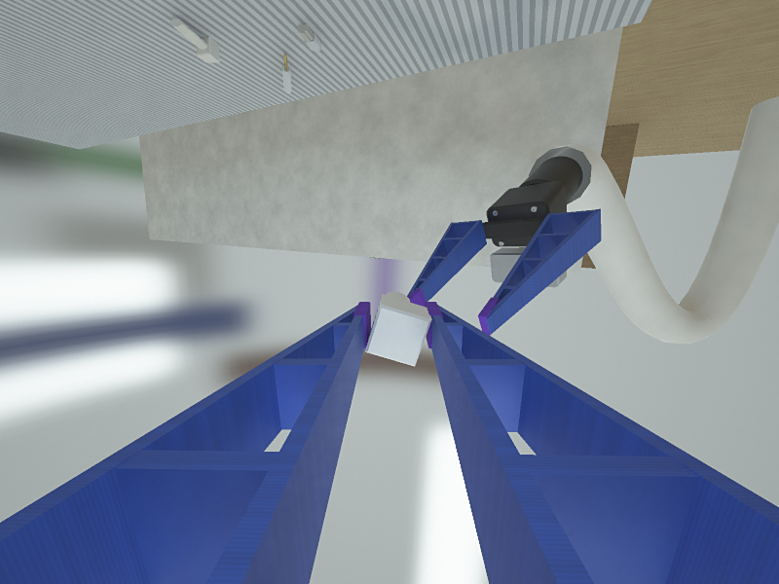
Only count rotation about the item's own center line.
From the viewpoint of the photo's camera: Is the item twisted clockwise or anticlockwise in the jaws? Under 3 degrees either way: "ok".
Clockwise

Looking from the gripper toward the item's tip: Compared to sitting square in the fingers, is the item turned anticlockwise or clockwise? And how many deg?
18 degrees clockwise

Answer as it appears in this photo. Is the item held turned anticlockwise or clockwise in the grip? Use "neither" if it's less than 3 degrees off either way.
Clockwise

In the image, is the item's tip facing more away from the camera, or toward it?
Away

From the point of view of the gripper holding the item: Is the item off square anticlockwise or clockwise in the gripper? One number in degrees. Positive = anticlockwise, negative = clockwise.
-18
